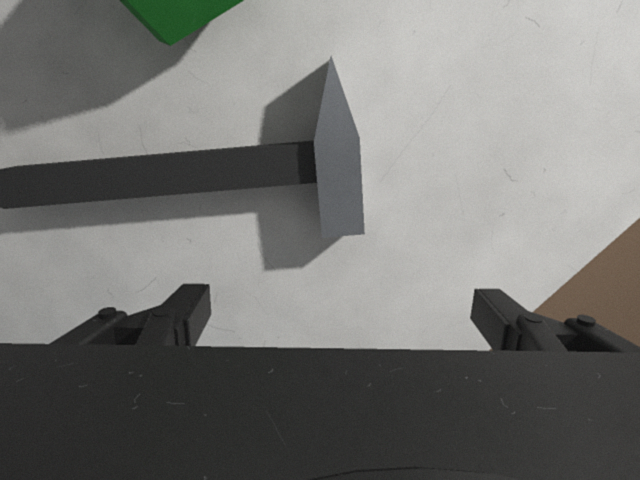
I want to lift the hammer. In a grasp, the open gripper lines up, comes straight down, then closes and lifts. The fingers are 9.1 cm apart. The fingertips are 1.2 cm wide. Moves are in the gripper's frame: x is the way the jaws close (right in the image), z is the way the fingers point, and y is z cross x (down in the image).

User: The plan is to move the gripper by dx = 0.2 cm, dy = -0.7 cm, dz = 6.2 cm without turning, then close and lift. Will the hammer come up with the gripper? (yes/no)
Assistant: yes

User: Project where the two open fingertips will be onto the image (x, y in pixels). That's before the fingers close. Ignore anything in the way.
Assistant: (245, 228) and (432, 232)

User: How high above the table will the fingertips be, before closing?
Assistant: 1.3 cm
